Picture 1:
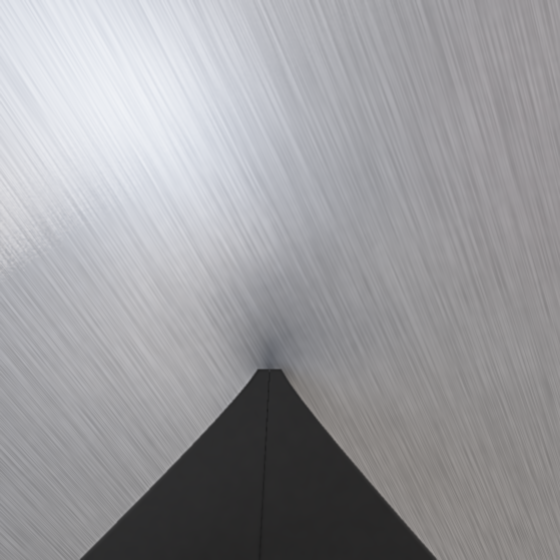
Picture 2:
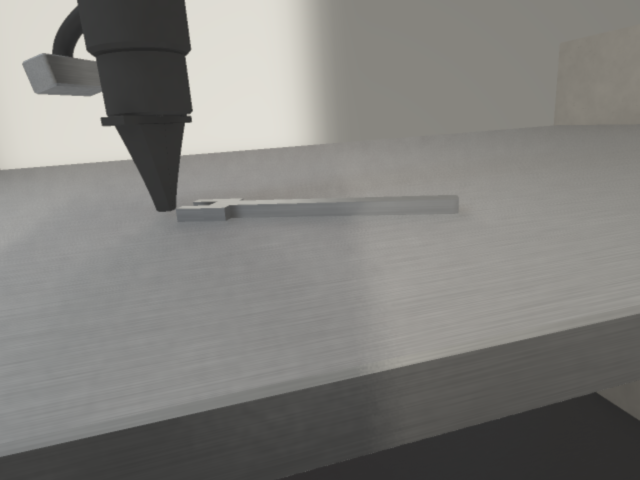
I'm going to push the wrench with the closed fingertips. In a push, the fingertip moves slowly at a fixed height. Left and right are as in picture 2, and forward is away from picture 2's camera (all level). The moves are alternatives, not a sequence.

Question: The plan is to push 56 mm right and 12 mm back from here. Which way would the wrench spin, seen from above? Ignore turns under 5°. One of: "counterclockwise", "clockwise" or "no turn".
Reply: no turn

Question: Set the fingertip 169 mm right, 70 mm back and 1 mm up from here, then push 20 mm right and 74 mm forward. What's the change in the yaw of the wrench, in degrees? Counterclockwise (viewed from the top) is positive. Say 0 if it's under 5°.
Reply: 28

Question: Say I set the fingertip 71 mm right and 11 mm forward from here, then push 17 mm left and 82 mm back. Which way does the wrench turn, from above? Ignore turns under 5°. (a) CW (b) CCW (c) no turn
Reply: b
